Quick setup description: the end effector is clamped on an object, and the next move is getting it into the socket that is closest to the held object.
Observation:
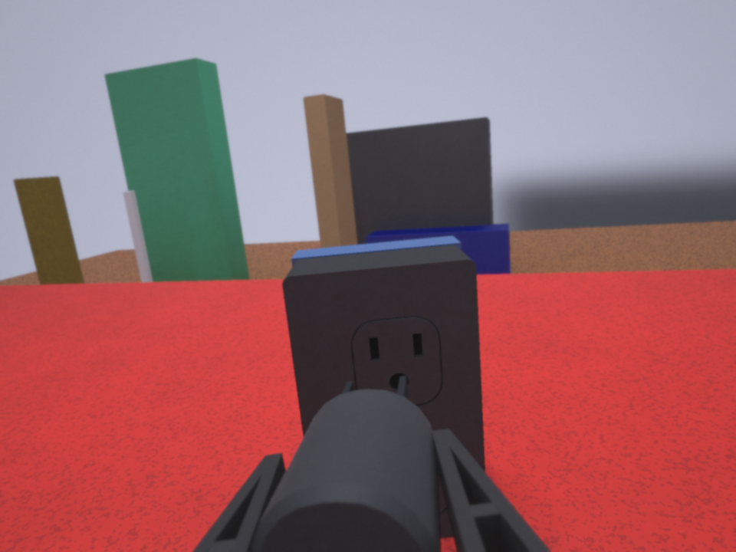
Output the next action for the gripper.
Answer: Swing the object's tail end 6.8 degrees to the right and 5.0 degrees further from the camera, pivoting on its tip. Roll it 3.2 degrees clockwise, as seen from its tail end. Shift the object 5.7 mm to the right. Then slide it straight in.
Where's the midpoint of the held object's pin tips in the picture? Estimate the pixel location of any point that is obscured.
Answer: x=381, y=411
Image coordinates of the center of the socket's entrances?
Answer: x=397, y=363
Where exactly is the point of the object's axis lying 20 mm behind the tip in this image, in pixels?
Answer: x=372, y=453
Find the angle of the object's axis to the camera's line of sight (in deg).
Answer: 24.9
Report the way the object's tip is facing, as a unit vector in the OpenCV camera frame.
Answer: [0.11, -0.16, 0.98]
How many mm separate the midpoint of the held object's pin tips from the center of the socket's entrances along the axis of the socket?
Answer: 27.4 mm
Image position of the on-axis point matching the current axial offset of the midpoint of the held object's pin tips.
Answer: x=405, y=409
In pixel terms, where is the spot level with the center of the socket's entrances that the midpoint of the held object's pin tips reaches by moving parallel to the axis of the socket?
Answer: x=377, y=364
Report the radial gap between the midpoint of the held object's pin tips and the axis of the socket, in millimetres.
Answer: 5.7
